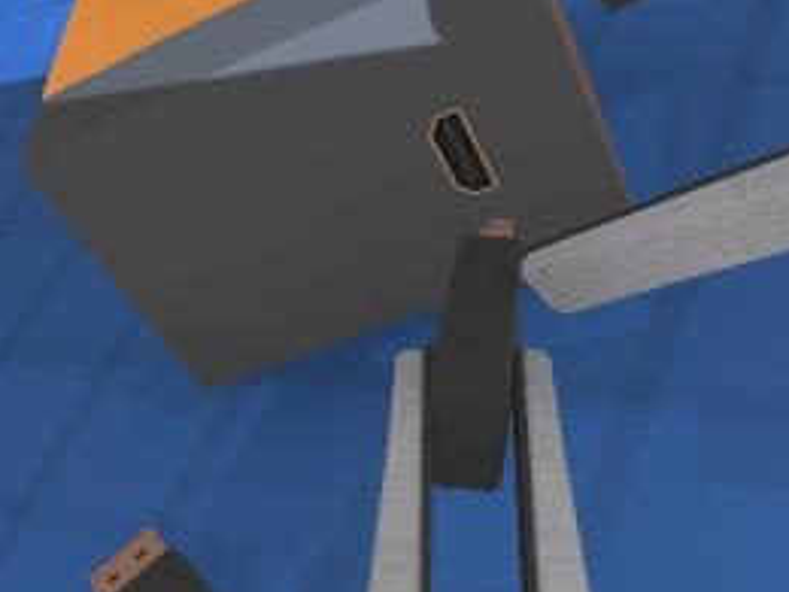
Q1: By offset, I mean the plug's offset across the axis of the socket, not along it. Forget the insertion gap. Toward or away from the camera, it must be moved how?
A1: Toward the camera
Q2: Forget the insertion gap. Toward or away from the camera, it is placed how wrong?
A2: Too far away from the camera
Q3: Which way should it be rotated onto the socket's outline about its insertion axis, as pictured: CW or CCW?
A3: CCW
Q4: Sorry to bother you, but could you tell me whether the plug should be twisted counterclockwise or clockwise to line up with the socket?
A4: Counterclockwise
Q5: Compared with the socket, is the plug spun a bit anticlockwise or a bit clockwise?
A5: clockwise
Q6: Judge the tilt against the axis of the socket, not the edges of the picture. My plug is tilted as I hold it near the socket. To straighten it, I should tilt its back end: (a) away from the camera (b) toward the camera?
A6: a
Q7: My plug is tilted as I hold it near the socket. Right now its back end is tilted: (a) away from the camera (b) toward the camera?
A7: b
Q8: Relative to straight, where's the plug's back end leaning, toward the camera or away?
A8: It's leaning toward the camera.
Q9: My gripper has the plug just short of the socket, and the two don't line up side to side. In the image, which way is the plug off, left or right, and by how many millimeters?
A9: Right, 1.8 mm
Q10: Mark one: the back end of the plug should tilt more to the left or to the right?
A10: right
